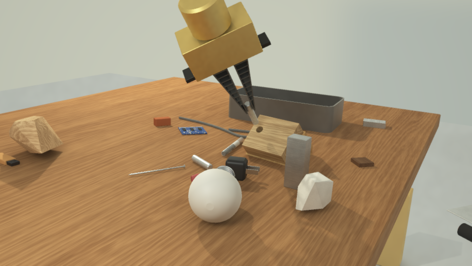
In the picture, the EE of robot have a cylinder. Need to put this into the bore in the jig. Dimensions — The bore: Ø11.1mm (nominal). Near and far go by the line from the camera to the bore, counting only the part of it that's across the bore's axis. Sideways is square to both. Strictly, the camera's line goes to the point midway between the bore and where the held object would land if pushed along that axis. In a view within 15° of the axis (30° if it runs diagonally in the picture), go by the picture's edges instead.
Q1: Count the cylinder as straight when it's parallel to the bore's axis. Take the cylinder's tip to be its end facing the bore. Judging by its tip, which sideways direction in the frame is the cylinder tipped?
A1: Left
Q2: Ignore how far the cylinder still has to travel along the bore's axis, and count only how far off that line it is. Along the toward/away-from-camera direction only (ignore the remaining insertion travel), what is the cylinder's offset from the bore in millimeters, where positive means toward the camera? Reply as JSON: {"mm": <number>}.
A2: {"mm": -4.8}
